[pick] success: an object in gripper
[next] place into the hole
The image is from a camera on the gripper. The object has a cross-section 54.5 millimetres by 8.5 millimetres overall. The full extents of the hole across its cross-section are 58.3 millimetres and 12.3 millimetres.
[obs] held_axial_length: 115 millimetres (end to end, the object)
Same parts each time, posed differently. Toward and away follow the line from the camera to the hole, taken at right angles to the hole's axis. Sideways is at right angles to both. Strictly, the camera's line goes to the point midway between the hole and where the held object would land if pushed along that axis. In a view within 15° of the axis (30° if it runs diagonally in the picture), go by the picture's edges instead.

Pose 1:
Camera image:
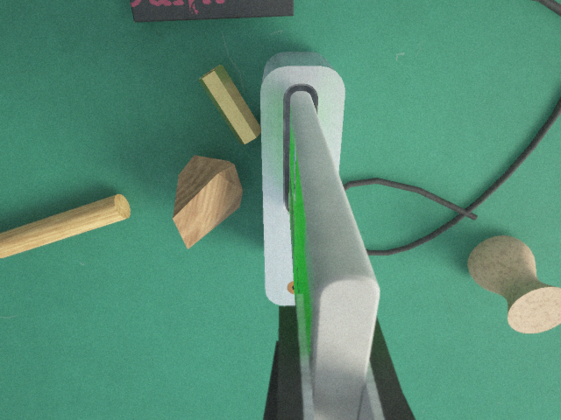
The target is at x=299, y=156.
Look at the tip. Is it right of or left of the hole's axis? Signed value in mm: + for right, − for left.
0
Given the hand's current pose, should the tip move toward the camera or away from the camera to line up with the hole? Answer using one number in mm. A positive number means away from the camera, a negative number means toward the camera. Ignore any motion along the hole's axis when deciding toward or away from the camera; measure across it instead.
0
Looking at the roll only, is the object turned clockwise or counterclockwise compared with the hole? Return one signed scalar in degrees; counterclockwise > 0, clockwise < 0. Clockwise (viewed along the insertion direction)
0
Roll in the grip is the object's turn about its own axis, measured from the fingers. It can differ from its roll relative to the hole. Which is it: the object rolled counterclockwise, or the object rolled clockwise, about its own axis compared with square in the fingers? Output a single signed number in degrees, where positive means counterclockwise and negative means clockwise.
0
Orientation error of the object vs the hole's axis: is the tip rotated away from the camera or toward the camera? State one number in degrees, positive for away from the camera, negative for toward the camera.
0
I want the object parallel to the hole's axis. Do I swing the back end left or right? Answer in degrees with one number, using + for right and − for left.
0
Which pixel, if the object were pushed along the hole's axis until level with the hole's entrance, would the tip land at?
x=299, y=156
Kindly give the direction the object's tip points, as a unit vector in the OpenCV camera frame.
[0.00, -0.49, 0.87]

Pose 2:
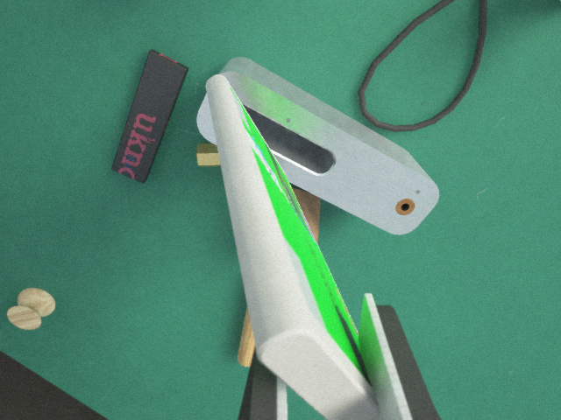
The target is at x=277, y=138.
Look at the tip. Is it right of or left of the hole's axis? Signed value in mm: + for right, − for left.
-12
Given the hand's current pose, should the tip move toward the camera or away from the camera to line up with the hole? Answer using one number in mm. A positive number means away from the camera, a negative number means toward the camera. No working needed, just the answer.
6
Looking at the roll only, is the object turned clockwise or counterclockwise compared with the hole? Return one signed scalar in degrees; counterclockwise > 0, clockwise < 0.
-32
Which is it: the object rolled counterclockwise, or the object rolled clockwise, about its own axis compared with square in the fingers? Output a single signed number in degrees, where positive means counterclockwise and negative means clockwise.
28
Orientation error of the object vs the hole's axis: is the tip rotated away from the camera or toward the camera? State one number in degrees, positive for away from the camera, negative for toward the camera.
-5
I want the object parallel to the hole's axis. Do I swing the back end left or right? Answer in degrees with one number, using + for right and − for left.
-12
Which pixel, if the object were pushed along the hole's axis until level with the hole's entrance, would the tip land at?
x=251, y=123
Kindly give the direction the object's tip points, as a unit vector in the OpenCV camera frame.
[-0.21, -0.58, 0.79]

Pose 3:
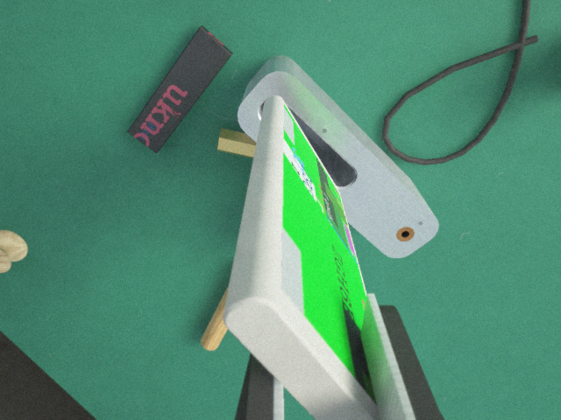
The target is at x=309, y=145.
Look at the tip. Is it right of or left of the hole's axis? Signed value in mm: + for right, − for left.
-3
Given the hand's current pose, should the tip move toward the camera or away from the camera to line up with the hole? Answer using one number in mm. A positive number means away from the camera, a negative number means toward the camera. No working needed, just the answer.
4
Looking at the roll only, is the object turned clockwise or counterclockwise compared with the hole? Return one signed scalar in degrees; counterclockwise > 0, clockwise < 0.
-15
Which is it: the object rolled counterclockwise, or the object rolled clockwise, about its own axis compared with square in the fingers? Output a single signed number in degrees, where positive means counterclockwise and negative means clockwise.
32
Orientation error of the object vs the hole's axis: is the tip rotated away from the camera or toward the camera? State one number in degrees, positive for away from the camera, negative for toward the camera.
0
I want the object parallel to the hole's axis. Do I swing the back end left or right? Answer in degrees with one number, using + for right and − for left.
0
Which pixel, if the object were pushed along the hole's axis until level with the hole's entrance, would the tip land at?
x=302, y=138
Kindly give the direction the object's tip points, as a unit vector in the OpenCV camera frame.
[0.02, -0.51, 0.86]

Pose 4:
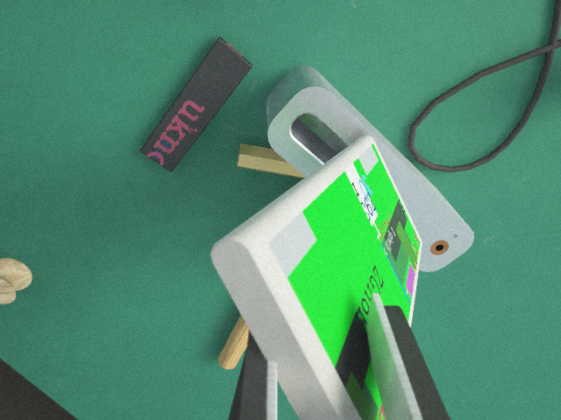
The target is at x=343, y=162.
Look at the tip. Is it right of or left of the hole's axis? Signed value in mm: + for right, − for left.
10
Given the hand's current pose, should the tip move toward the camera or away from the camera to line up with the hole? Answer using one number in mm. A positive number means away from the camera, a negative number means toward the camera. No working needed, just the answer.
-17
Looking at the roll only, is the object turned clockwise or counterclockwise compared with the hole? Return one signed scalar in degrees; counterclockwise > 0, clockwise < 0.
-16
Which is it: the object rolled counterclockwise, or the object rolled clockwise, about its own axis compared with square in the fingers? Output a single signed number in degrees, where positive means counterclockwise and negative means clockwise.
29
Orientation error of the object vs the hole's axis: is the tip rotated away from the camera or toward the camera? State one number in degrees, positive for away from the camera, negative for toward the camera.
23
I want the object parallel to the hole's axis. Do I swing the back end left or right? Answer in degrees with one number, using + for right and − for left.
15
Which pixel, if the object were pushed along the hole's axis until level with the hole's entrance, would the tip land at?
x=380, y=180
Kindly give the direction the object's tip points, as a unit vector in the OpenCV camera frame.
[0.38, -0.32, 0.87]

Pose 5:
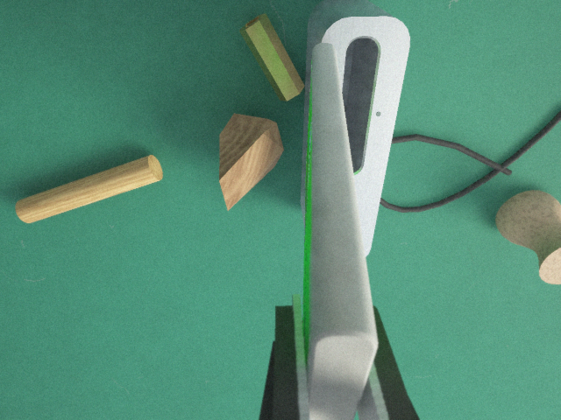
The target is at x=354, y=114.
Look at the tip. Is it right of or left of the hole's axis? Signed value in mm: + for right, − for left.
-13
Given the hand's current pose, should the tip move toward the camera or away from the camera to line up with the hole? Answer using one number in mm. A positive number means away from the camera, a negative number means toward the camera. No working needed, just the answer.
9
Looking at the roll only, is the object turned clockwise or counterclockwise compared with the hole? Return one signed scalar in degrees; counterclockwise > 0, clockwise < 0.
0
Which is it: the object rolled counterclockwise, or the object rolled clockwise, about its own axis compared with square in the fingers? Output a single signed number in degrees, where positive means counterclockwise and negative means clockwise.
0
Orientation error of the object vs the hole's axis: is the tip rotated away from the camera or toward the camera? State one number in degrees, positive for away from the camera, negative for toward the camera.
-1
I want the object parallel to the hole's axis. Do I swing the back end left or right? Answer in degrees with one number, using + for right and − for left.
8
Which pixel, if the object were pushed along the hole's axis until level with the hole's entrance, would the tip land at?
x=317, y=109
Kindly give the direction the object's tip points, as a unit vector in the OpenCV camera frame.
[0.07, -0.66, 0.75]

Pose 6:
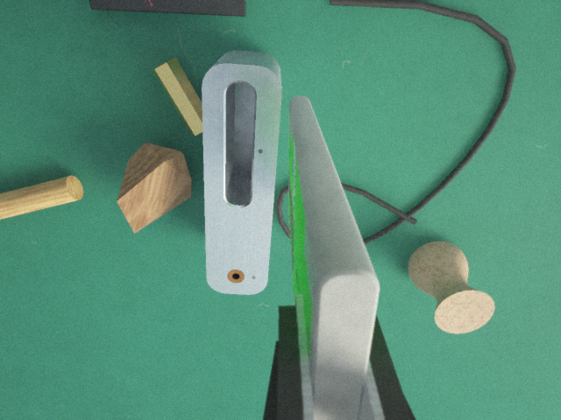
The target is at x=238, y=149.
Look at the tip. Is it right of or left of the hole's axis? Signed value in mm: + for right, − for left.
26
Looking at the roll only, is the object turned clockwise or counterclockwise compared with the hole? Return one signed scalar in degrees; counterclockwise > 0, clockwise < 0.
4
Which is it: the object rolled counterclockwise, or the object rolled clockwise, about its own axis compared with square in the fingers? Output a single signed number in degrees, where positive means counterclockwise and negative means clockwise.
0
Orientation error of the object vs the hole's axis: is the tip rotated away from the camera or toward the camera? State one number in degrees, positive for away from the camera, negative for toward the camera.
1
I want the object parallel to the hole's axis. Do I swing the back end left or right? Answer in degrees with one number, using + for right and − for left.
0
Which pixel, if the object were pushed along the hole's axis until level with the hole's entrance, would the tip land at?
x=297, y=152
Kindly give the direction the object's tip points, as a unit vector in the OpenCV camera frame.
[0.00, -0.48, 0.88]

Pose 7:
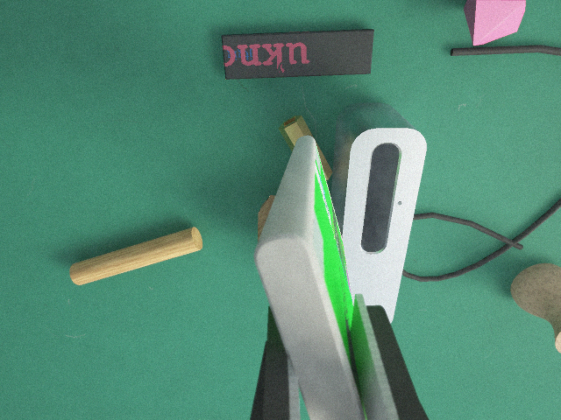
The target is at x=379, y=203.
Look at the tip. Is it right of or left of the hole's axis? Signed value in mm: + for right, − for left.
-24
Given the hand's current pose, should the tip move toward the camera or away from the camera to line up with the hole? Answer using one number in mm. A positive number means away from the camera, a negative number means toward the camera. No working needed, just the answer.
19
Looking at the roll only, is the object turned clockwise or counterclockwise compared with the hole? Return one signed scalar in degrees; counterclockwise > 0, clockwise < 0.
17
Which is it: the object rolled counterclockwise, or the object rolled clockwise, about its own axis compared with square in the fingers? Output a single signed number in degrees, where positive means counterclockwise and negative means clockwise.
17
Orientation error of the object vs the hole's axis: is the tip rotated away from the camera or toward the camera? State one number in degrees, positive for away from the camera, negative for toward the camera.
12
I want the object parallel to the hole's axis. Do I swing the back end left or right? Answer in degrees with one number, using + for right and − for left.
1
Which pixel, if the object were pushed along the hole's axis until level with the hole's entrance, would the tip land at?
x=318, y=187
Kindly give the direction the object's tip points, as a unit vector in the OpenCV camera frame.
[0.10, -0.32, 0.94]

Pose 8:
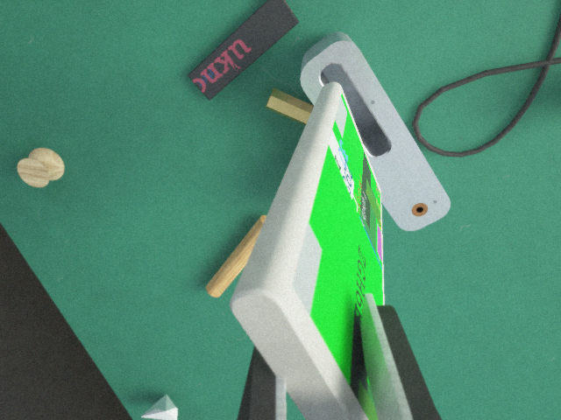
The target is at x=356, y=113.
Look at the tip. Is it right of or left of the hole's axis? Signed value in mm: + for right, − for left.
-6
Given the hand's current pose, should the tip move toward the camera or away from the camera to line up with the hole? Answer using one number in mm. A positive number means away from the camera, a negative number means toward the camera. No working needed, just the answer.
4
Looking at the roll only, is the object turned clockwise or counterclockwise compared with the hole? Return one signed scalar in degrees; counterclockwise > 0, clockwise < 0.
-12
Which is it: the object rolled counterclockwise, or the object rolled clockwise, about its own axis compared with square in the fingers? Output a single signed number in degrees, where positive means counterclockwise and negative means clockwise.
26
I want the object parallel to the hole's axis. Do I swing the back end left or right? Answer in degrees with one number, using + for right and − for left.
8
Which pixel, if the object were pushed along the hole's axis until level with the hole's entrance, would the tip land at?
x=342, y=110
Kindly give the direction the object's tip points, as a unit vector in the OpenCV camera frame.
[0.21, -0.54, 0.82]
